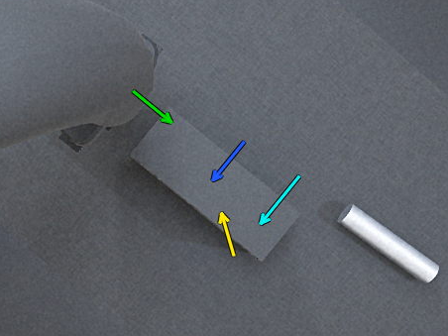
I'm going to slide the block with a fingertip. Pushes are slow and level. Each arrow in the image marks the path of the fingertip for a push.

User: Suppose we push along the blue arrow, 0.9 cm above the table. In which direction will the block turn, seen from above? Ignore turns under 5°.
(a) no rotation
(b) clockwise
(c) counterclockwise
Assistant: a
